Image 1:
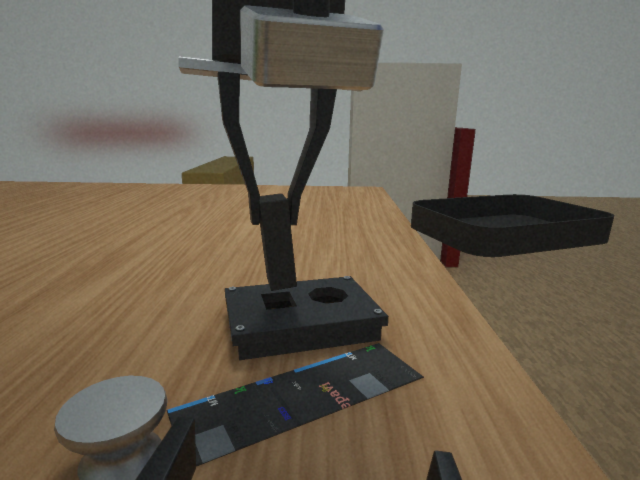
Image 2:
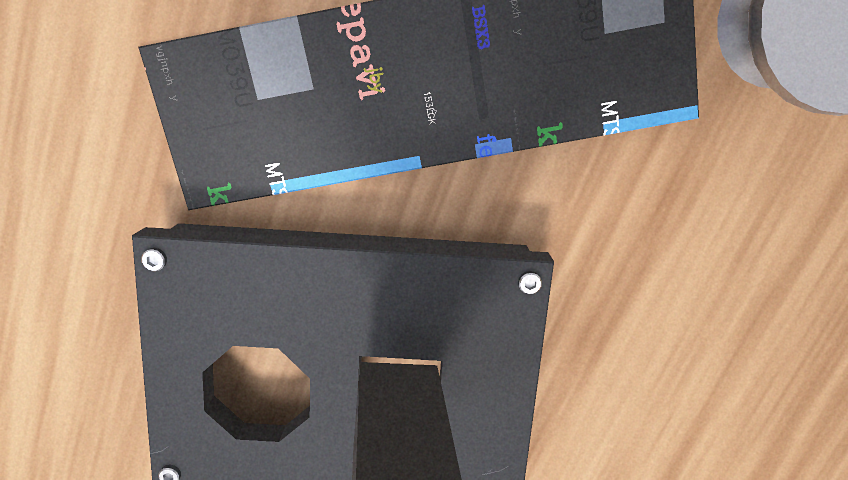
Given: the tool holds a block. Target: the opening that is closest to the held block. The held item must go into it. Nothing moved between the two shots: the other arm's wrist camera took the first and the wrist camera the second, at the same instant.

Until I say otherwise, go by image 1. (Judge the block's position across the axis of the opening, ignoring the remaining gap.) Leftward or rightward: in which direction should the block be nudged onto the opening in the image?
Leftward
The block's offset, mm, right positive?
2.5 mm
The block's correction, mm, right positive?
-2.5 mm
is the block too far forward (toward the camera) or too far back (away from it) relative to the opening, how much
too far forward, 10.3 mm
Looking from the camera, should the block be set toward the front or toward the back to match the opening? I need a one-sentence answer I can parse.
It should be set toward the back.
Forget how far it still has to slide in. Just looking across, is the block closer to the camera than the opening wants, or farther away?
closer
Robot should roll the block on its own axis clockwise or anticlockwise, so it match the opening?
anticlockwise
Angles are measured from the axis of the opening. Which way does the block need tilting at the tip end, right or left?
Left
